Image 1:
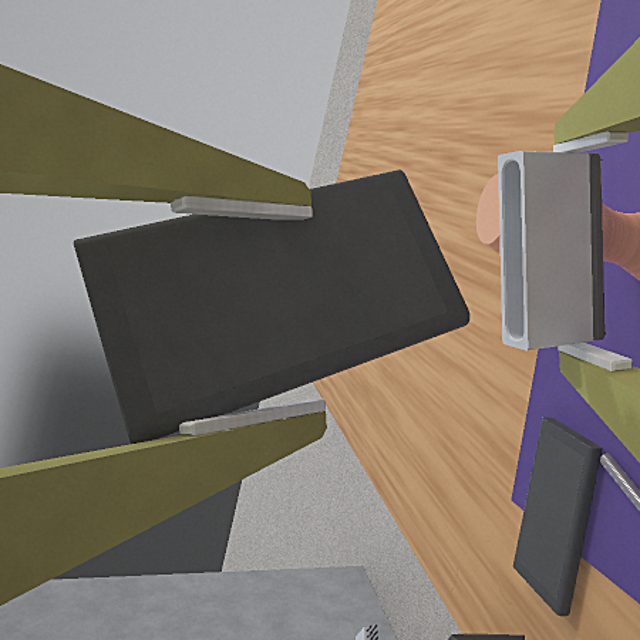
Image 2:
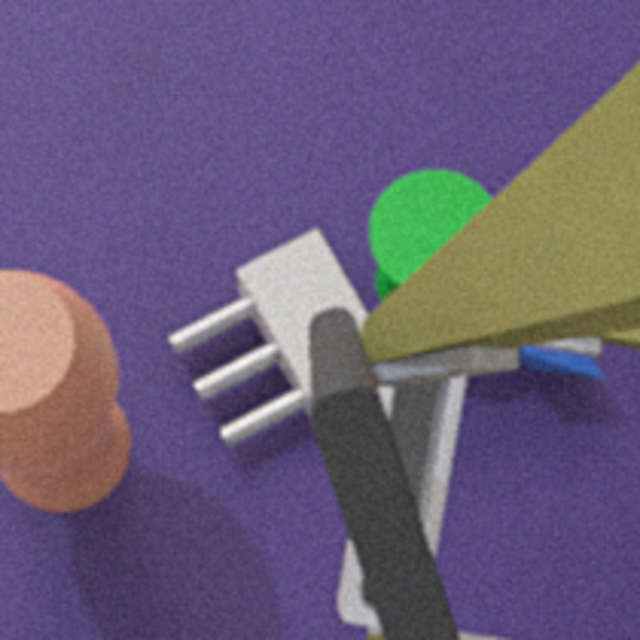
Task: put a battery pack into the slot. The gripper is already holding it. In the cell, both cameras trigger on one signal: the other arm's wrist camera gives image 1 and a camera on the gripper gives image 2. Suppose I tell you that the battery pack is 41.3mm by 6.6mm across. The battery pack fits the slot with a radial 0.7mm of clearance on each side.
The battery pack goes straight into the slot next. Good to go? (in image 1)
No. Swing the battery pack's back end 12° up in the image, pivoting on its tip. Twist it 28° clockwise, as seen from its back end. Move the battery pack 2 mm down in the image and 7 mm toward the camera. Then guide it straight in.

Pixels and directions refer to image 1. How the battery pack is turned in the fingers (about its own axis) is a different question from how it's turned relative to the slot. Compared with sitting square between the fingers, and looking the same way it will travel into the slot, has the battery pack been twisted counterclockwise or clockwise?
counterclockwise

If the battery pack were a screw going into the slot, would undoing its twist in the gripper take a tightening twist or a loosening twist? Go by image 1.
It would take a tightening twist of 18 degrees.
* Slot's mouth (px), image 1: (512, 250)
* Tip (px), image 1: (432, 245)
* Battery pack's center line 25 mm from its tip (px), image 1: (329, 274)
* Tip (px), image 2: (373, 451)
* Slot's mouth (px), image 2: (408, 473)
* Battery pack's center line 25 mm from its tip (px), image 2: (383, 493)
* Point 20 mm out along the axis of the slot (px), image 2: (421, 472)
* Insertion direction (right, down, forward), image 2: [0.02, -0.02, 1.00]
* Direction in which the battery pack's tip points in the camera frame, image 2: [0.04, -0.24, 0.97]
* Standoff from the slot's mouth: 18 mm
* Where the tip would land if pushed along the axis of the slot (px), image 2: (365, 454)
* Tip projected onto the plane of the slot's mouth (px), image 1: (498, 242)

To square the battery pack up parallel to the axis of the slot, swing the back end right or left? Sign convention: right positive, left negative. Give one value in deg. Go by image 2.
1
